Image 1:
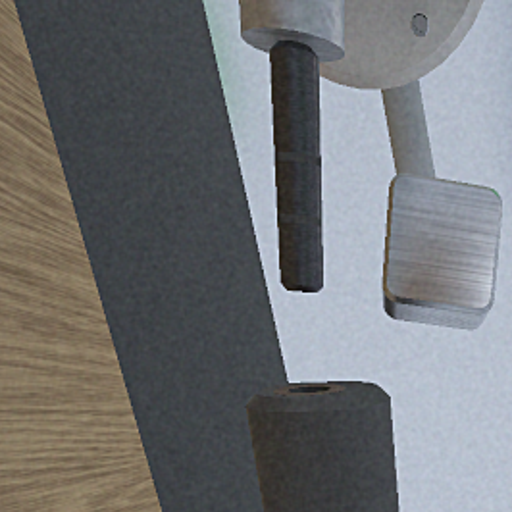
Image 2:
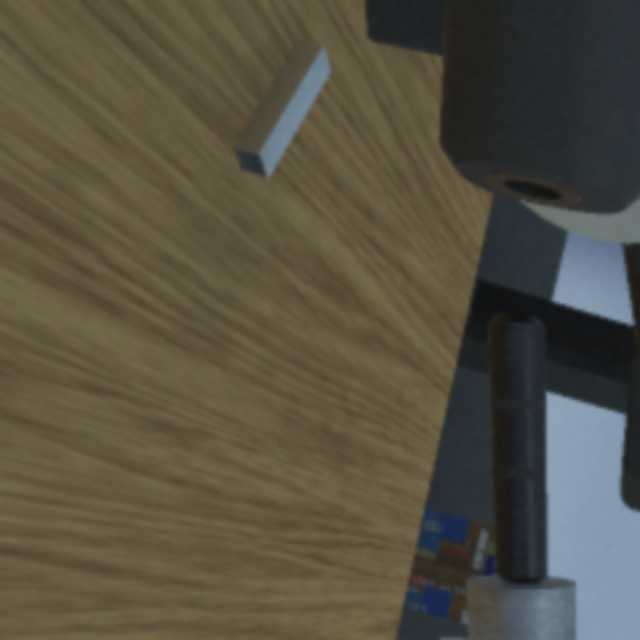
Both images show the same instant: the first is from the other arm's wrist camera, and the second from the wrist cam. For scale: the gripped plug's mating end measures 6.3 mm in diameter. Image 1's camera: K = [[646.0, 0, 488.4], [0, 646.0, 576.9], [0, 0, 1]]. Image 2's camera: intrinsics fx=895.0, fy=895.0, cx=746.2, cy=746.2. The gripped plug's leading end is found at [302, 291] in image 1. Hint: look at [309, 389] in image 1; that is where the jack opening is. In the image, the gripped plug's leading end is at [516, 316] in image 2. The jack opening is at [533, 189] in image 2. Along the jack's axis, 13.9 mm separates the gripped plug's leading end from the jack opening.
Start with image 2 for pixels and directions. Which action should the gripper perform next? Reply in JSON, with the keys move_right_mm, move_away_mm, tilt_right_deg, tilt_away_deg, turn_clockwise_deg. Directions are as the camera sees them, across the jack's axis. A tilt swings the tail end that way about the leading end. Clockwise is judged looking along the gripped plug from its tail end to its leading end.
{"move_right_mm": 0.8, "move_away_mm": 4.0, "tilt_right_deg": -6, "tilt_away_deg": 1, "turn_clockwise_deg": 0}

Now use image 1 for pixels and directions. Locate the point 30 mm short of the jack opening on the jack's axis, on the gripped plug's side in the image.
[280, 162]

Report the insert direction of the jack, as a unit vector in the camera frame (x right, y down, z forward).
[0.02, 0.91, 0.42]

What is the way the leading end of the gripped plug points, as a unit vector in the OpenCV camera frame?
[-0.08, 0.91, 0.41]

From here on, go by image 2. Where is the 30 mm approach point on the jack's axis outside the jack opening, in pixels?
[513, 462]

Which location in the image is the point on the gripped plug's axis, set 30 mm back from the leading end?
[522, 581]

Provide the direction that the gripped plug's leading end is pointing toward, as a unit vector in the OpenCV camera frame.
[0.05, -0.95, -0.30]

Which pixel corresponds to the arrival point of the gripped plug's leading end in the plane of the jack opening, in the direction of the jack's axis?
[526, 179]

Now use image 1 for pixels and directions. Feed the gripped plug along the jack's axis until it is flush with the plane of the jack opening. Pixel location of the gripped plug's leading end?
[314, 385]
